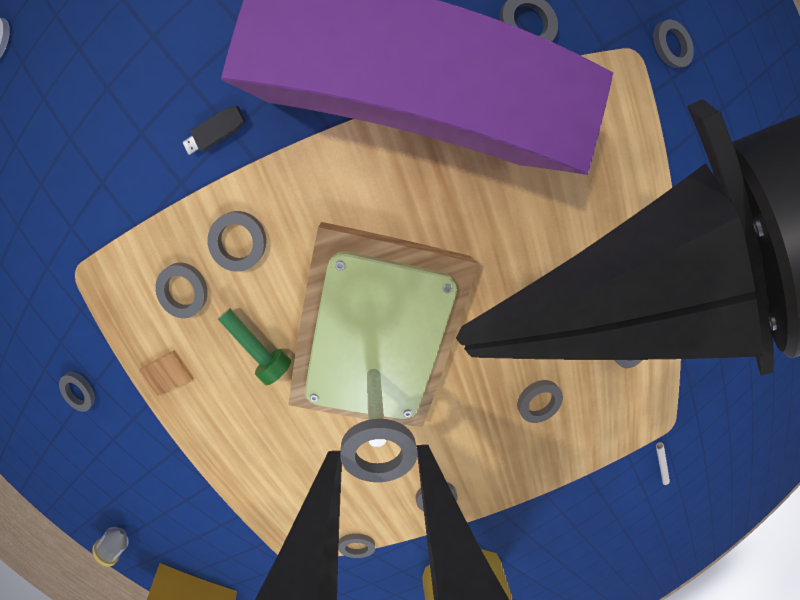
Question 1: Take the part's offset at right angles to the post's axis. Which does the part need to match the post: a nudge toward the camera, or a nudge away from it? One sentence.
It needs a nudge toward the camera.
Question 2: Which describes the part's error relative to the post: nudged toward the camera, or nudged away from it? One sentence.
It's nudged away from the camera.
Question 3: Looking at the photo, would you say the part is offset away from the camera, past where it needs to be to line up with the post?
Yes
